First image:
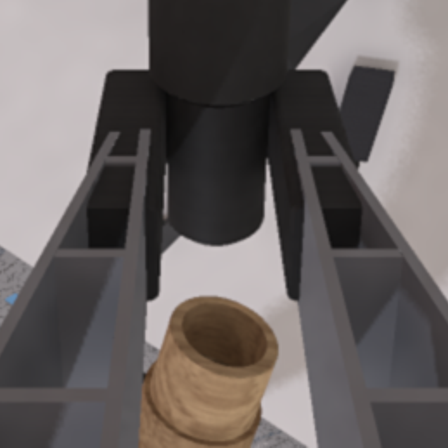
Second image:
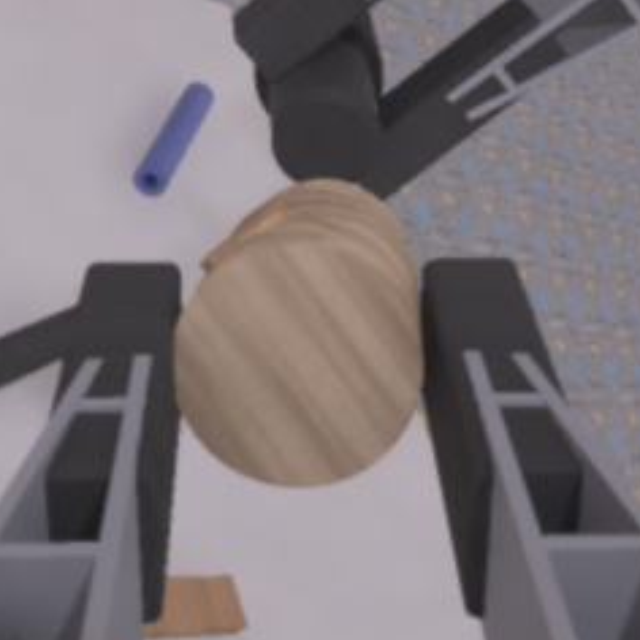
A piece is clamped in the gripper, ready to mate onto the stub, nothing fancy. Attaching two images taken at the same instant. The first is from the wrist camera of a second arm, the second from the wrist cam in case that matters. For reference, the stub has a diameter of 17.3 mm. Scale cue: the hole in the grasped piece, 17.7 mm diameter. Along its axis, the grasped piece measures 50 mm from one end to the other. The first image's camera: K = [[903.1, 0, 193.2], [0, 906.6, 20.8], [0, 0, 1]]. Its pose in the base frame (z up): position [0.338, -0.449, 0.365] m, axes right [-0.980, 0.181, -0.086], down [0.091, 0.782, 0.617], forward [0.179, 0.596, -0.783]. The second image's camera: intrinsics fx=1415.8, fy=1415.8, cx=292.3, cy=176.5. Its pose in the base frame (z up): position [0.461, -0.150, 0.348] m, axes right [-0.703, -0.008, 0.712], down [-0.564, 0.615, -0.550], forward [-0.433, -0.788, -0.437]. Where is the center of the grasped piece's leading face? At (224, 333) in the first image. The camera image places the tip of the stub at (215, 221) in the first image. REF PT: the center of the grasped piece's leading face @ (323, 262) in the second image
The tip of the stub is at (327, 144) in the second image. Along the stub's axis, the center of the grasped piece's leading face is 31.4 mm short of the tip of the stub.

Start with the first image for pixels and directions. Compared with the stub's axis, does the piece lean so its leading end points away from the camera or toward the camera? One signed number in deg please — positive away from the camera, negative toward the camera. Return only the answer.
5.1
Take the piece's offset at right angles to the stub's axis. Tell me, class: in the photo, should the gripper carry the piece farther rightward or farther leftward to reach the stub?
It should carry it farther leftward.
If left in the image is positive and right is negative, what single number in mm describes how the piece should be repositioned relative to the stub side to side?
+2 mm
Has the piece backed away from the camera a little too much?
Yes
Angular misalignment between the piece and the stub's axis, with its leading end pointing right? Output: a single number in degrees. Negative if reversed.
14.5
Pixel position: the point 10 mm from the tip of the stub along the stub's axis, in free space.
(214, 264)
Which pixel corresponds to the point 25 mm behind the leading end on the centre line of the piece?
(192, 426)
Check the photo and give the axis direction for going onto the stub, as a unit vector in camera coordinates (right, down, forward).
[0.00, -0.90, -0.45]
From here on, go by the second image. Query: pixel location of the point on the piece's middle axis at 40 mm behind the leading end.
(302, 341)
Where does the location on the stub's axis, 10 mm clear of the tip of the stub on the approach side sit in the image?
(330, 169)
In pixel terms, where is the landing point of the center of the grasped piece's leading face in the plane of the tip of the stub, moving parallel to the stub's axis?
(315, 171)
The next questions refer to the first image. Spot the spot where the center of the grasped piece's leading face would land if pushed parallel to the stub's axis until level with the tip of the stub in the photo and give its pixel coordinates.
(227, 206)
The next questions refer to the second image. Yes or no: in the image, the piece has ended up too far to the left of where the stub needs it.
Yes
